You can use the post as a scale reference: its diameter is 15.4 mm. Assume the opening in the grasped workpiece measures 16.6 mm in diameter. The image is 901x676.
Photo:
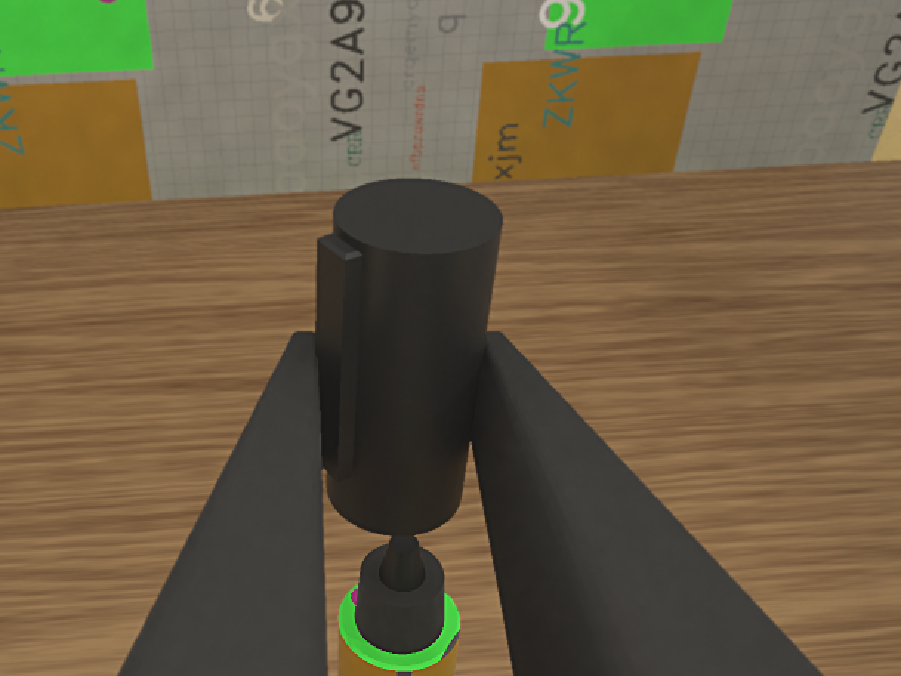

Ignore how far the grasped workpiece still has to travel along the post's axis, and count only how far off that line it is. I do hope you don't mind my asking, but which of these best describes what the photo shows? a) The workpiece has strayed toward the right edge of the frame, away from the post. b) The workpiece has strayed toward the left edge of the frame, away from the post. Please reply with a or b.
b
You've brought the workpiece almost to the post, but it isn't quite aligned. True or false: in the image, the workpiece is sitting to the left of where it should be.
True
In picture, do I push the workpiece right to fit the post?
Yes
